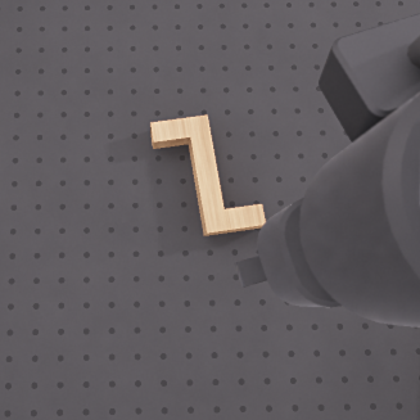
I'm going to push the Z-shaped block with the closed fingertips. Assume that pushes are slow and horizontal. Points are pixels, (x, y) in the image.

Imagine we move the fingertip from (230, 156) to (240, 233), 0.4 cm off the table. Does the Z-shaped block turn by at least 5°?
Yes
